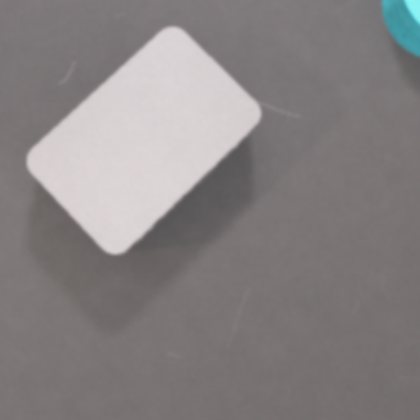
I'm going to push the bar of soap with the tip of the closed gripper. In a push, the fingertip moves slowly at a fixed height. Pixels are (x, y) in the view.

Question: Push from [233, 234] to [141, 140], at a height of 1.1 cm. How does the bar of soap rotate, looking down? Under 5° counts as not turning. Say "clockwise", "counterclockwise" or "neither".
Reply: neither
